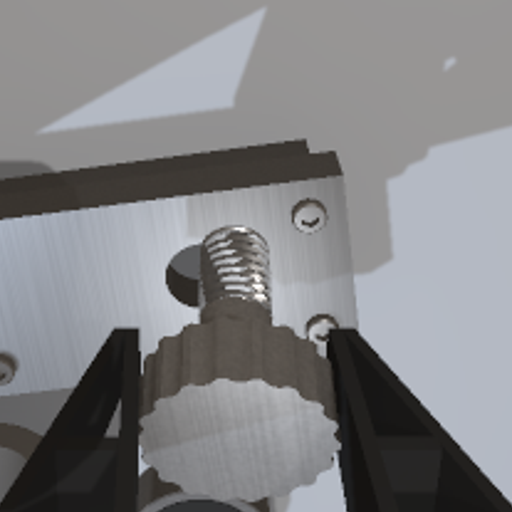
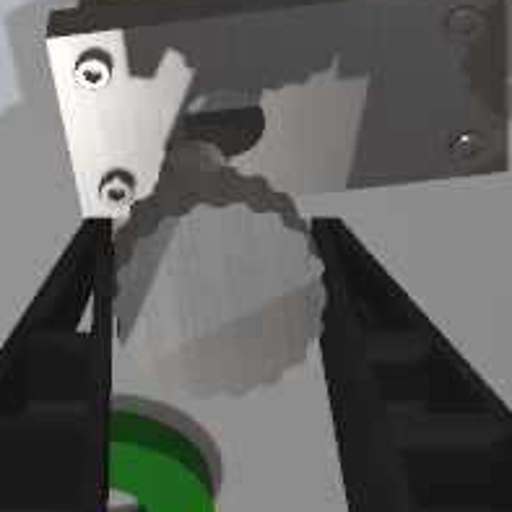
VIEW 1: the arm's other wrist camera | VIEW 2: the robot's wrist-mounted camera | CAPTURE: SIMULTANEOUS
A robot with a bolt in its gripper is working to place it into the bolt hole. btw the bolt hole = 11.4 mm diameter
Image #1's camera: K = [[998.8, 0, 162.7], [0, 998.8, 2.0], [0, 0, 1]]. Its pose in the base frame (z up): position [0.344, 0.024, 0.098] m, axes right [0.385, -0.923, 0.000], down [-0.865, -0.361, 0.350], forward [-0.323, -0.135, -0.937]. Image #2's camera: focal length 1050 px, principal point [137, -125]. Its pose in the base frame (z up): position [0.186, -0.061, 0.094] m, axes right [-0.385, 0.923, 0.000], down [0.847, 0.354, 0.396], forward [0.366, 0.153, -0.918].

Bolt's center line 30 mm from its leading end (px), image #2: [220, 300]
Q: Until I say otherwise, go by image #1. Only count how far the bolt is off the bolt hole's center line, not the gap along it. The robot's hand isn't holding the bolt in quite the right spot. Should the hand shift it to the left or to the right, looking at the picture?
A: It should shift it to the left.
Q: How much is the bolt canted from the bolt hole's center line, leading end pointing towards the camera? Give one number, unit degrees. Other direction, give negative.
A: +12
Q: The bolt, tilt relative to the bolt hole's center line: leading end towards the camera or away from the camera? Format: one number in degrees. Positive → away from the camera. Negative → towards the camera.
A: -12
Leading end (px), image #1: [234, 248]
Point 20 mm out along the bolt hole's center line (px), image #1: [209, 371]
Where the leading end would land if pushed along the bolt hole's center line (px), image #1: [233, 239]
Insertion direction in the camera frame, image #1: [0.00, -0.35, 0.94]
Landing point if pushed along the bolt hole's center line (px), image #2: [192, 161]
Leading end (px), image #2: [193, 172]
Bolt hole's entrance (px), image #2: [224, 124]
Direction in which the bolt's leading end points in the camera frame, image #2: [-0.05, -0.19, 0.98]
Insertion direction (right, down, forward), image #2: [0.00, -0.40, 0.92]
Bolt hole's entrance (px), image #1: [203, 276]
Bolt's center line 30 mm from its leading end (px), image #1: [237, 439]
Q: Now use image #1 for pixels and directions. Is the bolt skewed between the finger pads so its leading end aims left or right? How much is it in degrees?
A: Right, 3°
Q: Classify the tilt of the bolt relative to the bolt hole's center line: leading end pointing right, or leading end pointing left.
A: Right
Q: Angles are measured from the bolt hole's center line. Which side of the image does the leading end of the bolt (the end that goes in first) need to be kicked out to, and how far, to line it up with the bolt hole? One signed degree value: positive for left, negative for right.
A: 4°
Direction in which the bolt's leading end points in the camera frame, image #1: [0.05, -0.54, 0.84]
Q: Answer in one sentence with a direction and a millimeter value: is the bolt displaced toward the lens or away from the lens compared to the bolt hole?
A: It is displaced 6.0 mm toward the lens.
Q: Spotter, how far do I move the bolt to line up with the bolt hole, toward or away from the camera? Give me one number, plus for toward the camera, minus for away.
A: -6.0 mm
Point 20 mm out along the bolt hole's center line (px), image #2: [236, 226]
